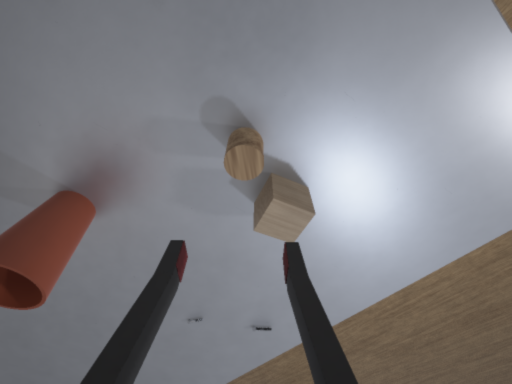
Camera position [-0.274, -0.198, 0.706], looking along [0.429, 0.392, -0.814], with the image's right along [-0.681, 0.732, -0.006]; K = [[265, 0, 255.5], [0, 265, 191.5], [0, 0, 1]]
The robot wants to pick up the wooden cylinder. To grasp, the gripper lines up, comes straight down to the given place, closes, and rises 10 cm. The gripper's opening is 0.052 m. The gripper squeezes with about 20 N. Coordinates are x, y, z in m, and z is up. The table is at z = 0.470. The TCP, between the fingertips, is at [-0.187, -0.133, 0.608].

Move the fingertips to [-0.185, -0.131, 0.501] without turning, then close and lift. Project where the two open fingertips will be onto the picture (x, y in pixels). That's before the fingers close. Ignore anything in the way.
[213, 158] and [273, 159]

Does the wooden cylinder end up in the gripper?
Yes.
